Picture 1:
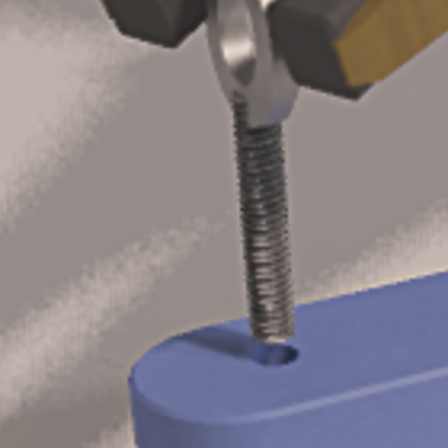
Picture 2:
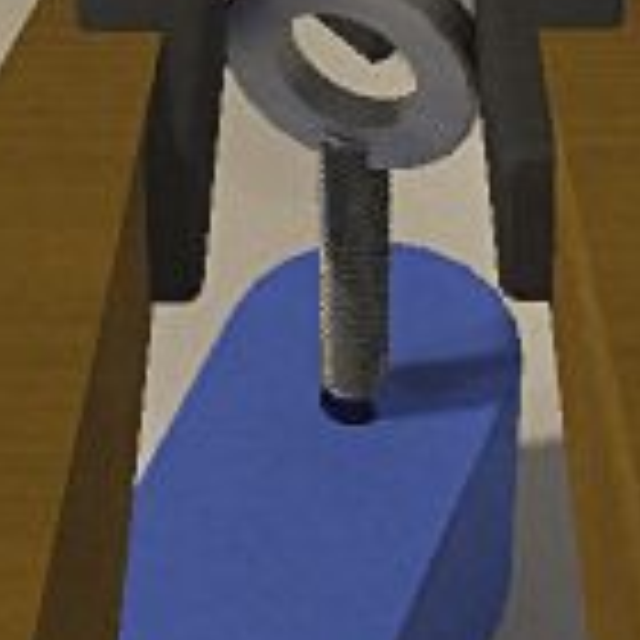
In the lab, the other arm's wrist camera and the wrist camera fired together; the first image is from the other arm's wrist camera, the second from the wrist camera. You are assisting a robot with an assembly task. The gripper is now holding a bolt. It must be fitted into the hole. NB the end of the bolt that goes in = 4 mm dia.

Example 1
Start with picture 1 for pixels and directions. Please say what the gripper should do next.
It's lined up and straight, so push it straight in.
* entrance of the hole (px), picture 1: [274, 355]
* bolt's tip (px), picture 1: [272, 334]
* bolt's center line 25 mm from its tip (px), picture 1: [251, 44]
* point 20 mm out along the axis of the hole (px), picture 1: [259, 130]
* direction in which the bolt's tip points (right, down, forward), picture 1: [0.05, 0.84, 0.53]
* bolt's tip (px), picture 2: [354, 375]
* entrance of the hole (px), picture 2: [355, 397]
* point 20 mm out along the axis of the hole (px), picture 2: [353, 163]
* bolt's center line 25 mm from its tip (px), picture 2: [353, 70]
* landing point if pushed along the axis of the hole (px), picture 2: [355, 396]
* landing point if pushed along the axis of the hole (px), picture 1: [274, 355]
